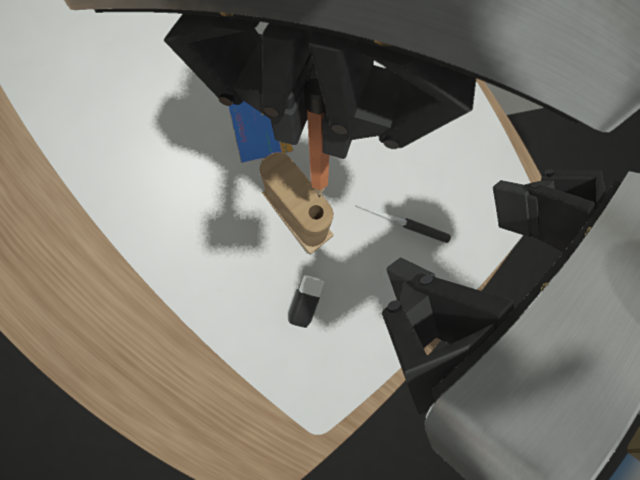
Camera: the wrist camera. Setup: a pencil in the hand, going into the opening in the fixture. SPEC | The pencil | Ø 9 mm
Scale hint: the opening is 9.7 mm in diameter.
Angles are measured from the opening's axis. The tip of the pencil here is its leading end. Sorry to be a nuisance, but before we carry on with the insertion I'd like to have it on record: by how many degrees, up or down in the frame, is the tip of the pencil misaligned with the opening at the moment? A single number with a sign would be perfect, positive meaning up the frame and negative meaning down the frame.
-3°
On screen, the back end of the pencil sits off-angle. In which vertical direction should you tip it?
Down
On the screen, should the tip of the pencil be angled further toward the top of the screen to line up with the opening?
Yes
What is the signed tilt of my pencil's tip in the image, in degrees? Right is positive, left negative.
3°
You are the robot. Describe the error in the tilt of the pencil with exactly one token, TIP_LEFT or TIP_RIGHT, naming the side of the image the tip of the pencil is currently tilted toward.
TIP_RIGHT
